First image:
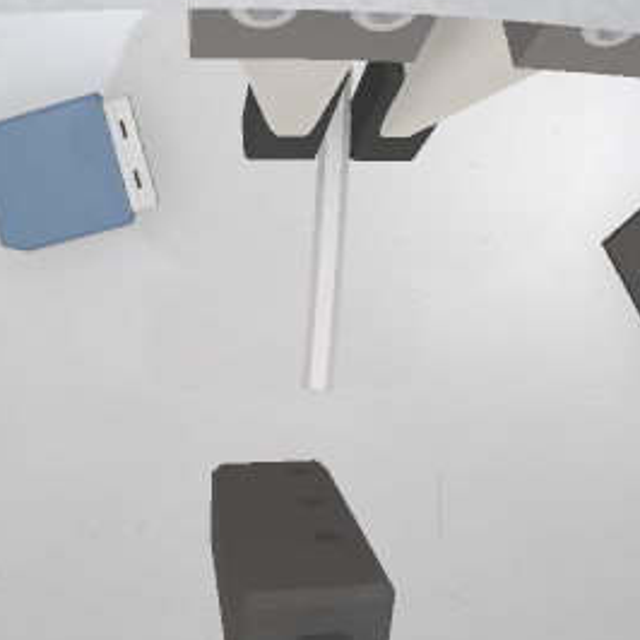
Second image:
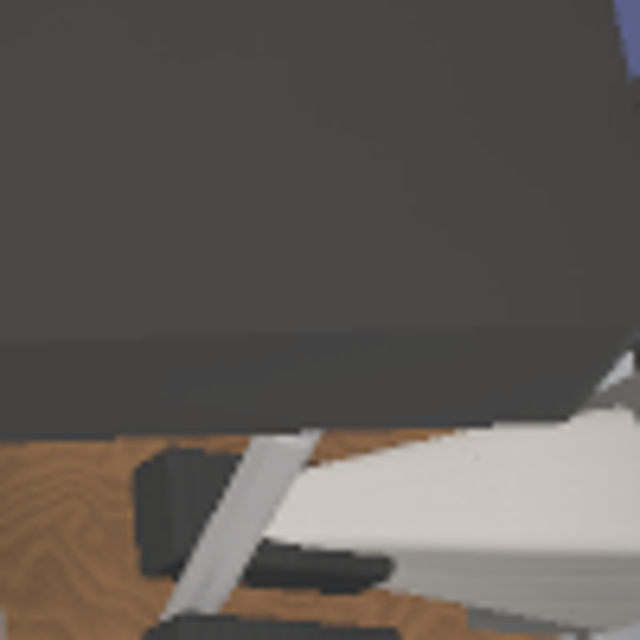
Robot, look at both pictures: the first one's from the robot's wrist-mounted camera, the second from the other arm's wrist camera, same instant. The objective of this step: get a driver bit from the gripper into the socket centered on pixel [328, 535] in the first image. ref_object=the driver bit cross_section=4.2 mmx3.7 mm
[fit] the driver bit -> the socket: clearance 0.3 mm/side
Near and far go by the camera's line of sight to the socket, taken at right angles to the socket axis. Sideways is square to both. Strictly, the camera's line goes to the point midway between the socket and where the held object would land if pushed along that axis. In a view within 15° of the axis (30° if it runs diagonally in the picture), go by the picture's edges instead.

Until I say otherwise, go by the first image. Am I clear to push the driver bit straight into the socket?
Not yet. Tilt the driver bit's rear end 3° left and 5° towards the camera, pivoting on its tip. Twist it 18° clockwise, as seen from its rear end. Shift the driver bit 2.8 mm right and 6.1 mm away from the camera. Then push it straight in.
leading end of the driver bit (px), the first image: [317, 388]
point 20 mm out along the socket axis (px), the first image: [335, 410]
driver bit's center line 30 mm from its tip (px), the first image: [333, 164]
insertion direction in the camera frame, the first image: [0.02, 0.99, 0.11]
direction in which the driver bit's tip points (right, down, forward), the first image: [-0.06, 1.00, 0.04]
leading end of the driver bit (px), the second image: [295, 419]
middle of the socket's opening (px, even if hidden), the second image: [279, 335]
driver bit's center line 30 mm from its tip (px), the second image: [211, 575]
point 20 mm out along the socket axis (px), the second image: [232, 454]
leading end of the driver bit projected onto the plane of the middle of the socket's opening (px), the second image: [364, 266]
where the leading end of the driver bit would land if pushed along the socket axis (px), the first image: [308, 553]

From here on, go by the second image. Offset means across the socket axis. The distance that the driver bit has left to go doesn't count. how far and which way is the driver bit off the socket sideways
2.9 mm right
